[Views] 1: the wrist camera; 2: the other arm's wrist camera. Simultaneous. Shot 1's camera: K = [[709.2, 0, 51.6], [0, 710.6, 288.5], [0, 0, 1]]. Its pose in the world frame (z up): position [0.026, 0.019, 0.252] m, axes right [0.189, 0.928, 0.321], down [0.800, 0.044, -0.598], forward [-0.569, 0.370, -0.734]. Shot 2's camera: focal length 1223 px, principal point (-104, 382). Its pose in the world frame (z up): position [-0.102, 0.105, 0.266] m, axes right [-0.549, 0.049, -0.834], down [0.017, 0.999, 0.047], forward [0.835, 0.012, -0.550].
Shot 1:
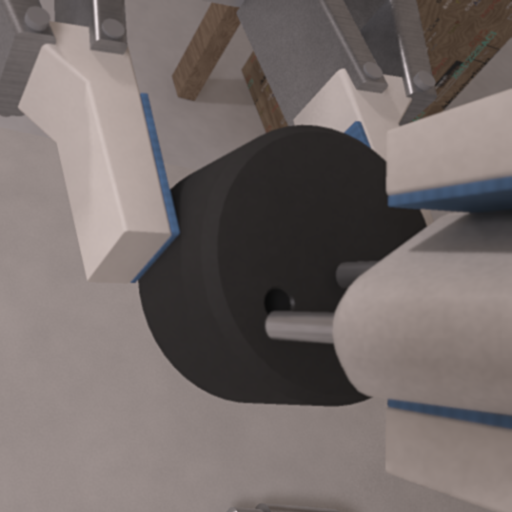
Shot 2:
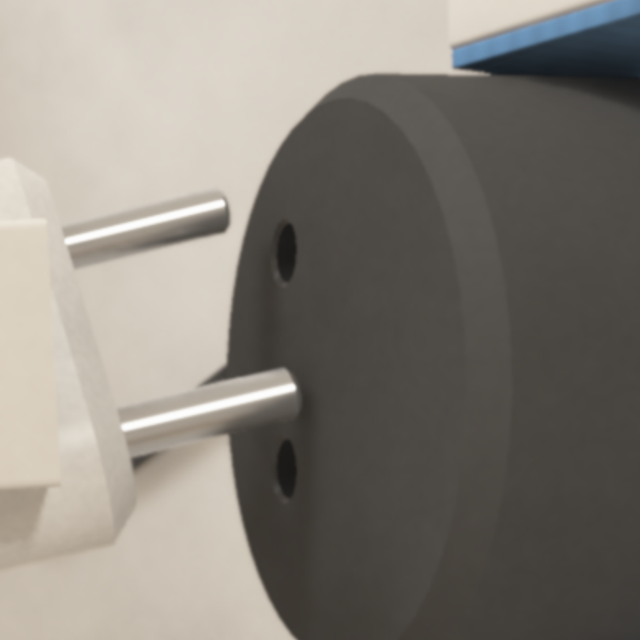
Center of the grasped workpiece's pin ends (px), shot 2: (258, 296)
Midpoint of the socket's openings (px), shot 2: (283, 360)
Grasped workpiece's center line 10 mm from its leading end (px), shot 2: (146, 323)
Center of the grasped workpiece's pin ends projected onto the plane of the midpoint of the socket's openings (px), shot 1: (298, 301)
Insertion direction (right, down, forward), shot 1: [-0.33, 0.13, 0.94]
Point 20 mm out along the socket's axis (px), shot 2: (58, 360)
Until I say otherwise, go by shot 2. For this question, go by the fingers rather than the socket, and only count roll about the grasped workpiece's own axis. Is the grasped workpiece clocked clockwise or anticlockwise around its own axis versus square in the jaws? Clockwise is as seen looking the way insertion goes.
Anticlockwise
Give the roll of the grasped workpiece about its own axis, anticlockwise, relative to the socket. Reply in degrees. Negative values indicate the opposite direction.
27
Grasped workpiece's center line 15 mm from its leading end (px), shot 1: (396, 300)
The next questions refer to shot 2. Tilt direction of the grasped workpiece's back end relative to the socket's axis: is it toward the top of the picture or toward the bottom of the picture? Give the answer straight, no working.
Down
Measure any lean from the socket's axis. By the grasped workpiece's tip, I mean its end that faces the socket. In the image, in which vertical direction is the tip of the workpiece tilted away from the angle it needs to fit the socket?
Up
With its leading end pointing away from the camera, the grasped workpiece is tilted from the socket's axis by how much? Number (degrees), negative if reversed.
-6
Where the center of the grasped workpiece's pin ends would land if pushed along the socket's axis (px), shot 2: (285, 296)
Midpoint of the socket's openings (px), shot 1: (326, 305)
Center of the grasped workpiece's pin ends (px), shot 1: (308, 299)
